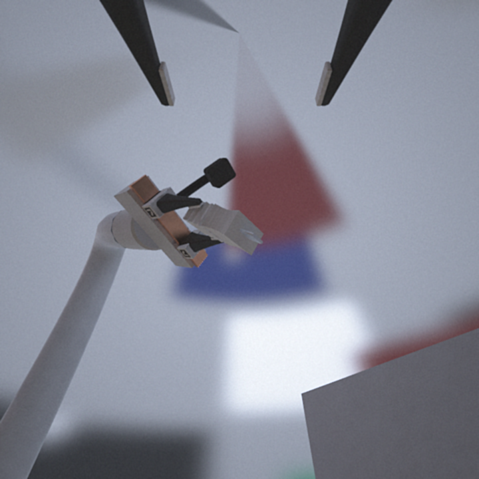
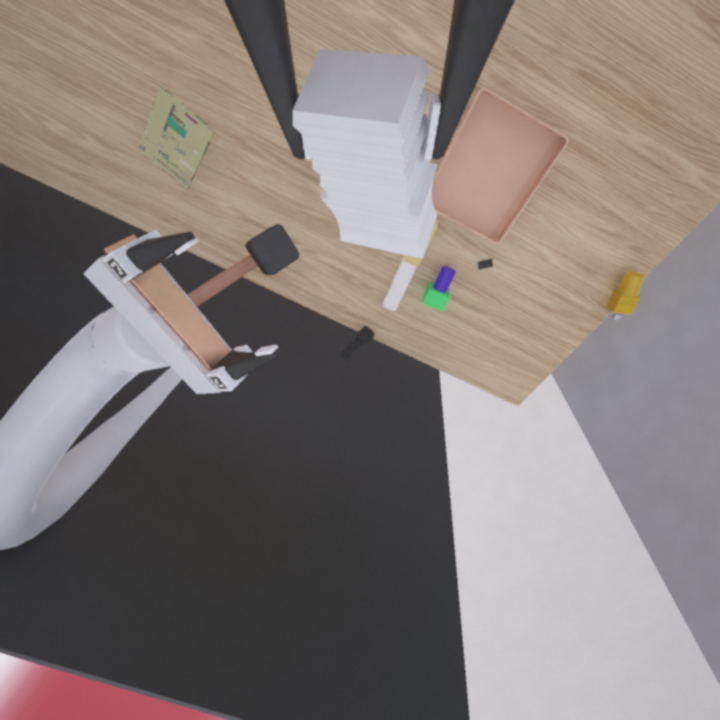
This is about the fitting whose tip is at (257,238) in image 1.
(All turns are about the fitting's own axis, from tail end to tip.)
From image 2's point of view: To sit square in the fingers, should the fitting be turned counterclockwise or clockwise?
Counterclockwise

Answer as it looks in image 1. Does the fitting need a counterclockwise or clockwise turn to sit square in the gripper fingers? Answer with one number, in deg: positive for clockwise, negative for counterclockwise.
19

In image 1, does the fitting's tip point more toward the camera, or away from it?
Toward

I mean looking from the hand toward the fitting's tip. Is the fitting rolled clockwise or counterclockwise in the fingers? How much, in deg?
Clockwise, 19°

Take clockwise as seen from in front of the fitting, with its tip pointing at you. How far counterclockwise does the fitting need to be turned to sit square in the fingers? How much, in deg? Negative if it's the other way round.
-19
